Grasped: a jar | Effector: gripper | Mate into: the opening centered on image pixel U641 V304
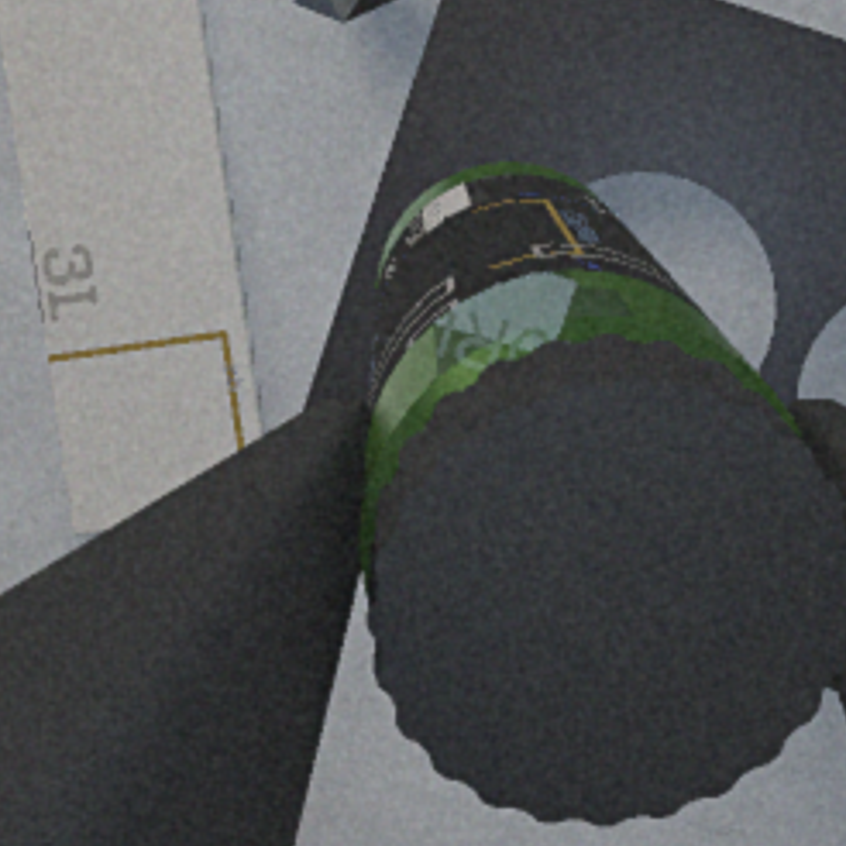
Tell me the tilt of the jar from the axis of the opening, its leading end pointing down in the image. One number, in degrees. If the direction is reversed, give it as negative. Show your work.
Leading end at (507,287)
50 mm back along its center line: (540,383)
If it were straight, that would be at (448,305)
The difference has a component of 78.2 px down in the image
At about 7.31 px/mm, that's 78.2 / 7.31 = 10.7 mm
Its back end leans asin(10.7 / 50) = 12° that way, so its leading end points up in the image
Answer: -12
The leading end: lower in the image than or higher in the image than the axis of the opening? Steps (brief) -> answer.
Leading end at (507,287), opening at (641,304)
Gap along the axis ≈ 28.0 mm
Pushed straight in, it lands at (529,281)
Its miss has a component of 23.0 px up in the image
Scale that way ≈ 4.95 px/mm
Offset = 23.0 / 4.95 = 4.6 mm
Answer: Higher
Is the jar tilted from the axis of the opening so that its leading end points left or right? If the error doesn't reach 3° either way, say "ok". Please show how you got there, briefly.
Leading end at (507,287)
50 mm back along its center line: (540,383)
If it were straight, that would be at (448,305)
The difference has a component of 88.2 px right
At about 7.22 px/mm, that's 88.2 / 7.22 = 12.2 mm
Its back end leans asin(12.2 / 50) = 14° that way, so its leading end points left
Answer: Left
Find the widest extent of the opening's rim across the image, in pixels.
266 px
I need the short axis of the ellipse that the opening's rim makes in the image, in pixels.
263 px
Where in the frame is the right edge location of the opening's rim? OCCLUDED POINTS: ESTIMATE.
(776,305)
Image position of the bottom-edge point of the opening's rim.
(640,436)
